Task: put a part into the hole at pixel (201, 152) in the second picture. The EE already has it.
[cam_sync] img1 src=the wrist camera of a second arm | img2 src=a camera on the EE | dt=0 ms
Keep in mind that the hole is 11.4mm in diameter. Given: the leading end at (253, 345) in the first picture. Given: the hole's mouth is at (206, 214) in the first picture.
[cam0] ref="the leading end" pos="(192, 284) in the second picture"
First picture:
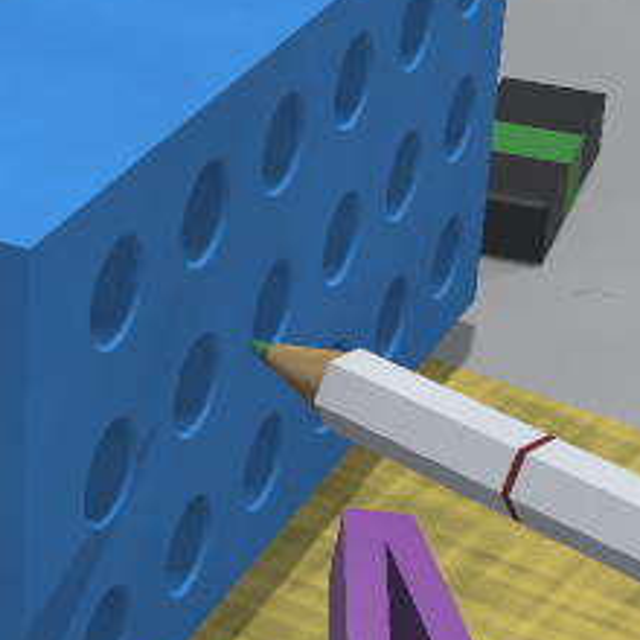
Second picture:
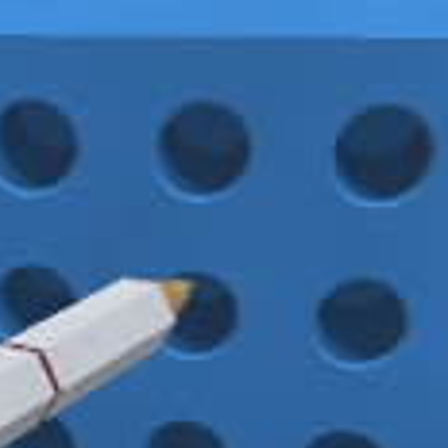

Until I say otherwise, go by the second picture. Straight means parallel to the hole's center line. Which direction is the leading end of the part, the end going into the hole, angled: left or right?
right
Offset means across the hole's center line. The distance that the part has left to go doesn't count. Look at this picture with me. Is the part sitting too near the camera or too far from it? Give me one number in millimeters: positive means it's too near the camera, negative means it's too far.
-14.6 mm
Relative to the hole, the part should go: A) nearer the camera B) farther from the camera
A
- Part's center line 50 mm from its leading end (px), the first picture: (605, 512)
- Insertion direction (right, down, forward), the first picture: [-0.89, -0.23, 0.39]
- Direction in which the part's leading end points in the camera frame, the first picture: [-0.67, -0.31, 0.67]
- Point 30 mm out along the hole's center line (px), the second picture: (176, 226)
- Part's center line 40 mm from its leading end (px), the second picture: (25, 381)
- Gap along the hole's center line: 6.5 mm
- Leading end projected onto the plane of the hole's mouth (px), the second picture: (196, 267)
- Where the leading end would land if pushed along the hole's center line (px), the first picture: (201, 331)
